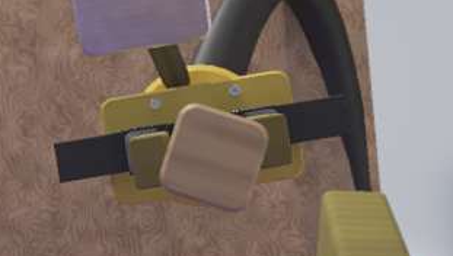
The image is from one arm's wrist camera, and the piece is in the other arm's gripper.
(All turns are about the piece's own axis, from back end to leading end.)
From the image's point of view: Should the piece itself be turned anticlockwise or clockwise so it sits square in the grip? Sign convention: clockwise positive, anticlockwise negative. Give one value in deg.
-27.2
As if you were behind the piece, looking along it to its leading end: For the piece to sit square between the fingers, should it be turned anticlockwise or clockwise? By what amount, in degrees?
27.2° clockwise
